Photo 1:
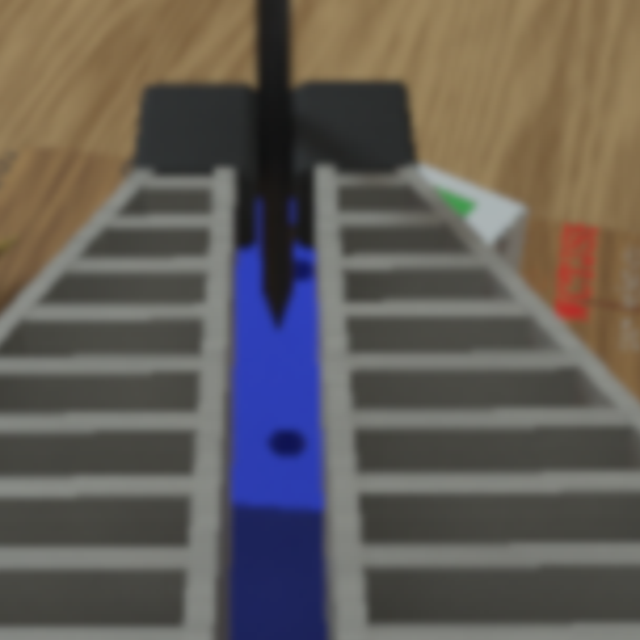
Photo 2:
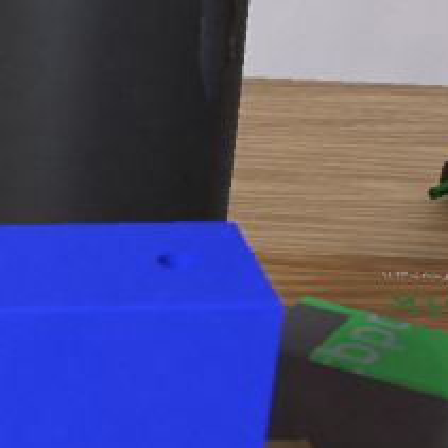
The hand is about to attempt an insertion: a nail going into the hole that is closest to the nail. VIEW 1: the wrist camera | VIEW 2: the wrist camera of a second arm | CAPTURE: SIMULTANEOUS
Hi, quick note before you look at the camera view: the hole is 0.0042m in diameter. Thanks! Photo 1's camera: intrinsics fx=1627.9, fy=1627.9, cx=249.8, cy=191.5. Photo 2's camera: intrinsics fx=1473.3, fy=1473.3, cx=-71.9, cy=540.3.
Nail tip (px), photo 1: (278, 329)
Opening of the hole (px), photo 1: (287, 443)
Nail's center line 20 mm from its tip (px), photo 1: (275, 157)
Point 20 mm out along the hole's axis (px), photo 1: (294, 298)
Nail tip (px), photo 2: (212, 106)
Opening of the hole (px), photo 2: (176, 260)
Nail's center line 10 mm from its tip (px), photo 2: (219, 7)
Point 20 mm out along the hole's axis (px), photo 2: (194, 78)
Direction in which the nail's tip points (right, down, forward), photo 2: [0.04, 0.80, 0.60]
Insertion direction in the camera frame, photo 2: [0.00, 0.83, 0.56]
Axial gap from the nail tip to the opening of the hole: 17.5 mm
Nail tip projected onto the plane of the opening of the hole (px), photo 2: (194, 265)
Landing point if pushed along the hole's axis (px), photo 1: (272, 454)

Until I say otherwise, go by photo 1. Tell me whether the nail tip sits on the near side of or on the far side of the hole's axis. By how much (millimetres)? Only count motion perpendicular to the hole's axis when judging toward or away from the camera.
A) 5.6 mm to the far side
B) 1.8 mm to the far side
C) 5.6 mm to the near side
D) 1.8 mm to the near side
D

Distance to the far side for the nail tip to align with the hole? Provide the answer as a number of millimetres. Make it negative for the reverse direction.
1.8

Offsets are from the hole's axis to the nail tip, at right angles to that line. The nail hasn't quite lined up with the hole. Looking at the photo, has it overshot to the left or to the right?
It has overshot to the left.

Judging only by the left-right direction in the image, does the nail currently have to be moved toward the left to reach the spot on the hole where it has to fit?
No

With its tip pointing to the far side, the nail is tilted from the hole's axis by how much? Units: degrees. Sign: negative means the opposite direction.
-2.5

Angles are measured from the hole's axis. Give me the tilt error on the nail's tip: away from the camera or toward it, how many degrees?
Toward the camera, 2.5°

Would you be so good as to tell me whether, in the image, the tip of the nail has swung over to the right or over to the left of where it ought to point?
It has swung 2.7° over to the right.

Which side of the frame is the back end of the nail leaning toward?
Left

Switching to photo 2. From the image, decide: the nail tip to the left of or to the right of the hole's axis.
Right
